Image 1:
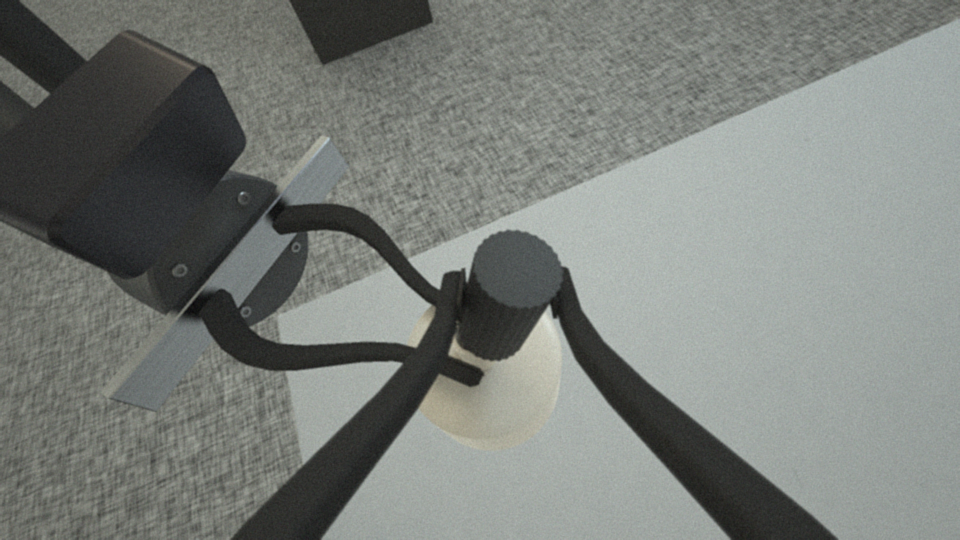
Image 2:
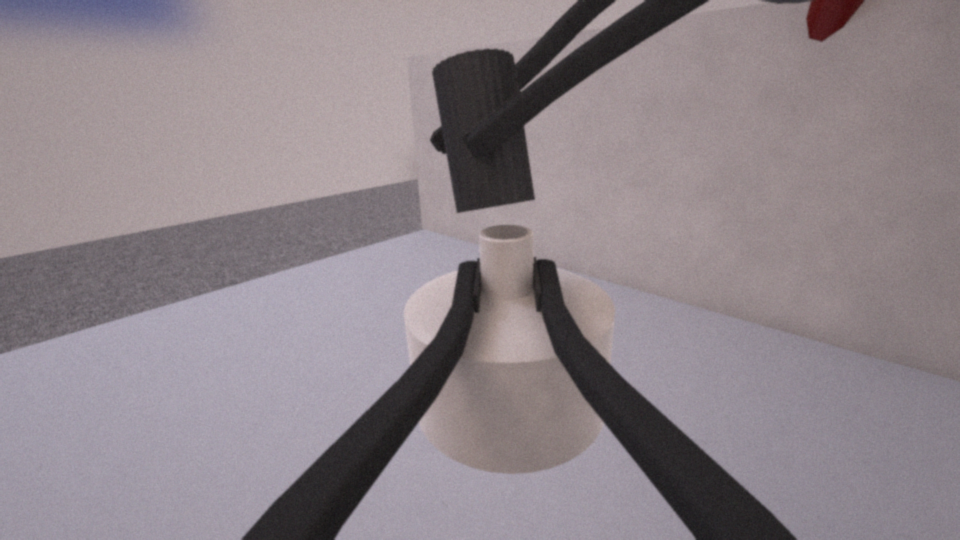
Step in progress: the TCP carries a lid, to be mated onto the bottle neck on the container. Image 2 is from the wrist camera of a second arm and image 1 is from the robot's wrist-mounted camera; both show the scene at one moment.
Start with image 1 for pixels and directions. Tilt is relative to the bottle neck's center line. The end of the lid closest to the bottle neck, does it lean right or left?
It leans left.
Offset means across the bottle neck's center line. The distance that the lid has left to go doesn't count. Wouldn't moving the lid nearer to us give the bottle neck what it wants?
No
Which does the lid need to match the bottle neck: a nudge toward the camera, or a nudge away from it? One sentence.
It needs a nudge away from the camera.
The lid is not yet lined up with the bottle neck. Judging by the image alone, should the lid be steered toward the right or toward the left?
Toward the left
